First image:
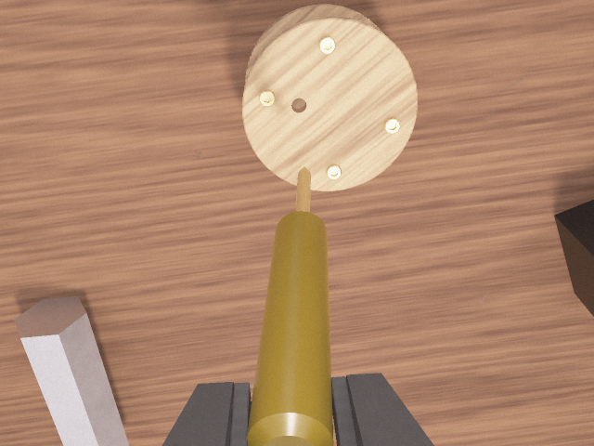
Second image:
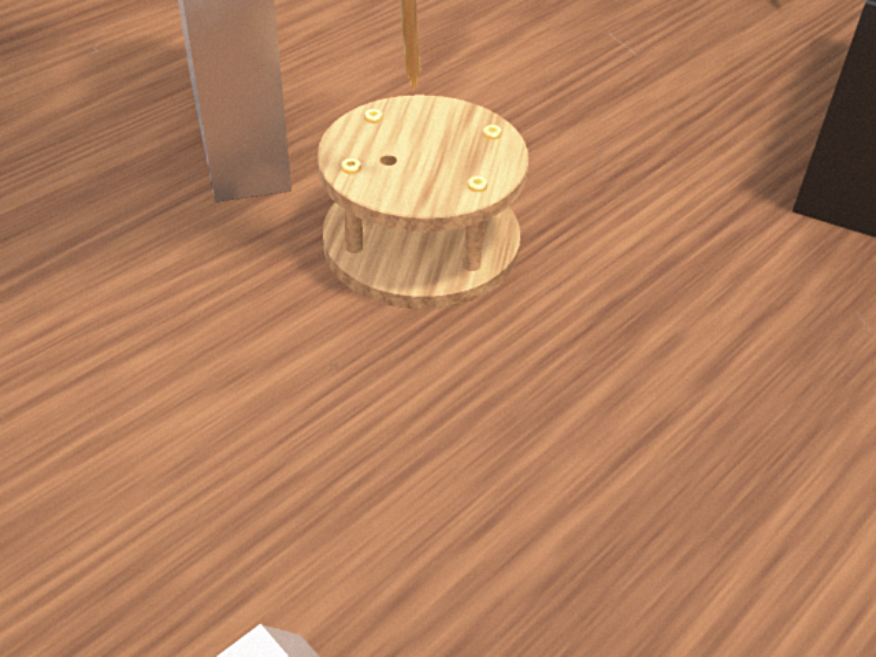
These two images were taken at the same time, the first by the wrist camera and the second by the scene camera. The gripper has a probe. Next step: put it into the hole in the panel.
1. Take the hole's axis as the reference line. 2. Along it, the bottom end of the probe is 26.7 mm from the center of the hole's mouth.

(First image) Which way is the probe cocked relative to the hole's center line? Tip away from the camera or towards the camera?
Away
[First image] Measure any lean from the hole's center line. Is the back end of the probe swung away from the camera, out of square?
No
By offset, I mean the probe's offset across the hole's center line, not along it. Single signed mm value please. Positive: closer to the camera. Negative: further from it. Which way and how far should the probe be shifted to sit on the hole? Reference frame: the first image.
10.5
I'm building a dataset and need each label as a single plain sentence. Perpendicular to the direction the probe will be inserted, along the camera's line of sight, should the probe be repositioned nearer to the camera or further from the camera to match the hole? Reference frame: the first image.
It should be repositioned nearer to the camera.
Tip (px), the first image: [304, 167]
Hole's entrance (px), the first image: [299, 105]
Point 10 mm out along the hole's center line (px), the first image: [300, 114]
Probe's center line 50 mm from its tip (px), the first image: [300, 253]
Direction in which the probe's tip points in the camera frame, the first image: [0.03, -0.47, 0.88]
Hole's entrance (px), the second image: [388, 160]
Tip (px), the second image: [414, 90]
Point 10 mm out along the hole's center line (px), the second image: [388, 128]
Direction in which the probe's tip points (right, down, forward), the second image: [0.04, 0.68, 0.73]
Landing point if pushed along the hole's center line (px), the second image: [413, 178]
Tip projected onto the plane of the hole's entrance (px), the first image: [300, 136]
